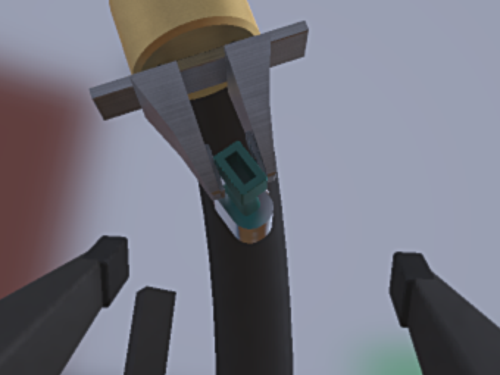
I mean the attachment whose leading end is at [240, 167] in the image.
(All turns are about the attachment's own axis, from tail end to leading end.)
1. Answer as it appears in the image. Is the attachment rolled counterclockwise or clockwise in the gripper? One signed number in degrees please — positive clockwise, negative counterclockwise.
-17

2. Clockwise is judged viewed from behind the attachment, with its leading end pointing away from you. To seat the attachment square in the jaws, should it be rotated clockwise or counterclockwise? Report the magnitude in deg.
17 degrees counterclockwise

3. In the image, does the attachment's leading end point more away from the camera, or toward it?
Toward
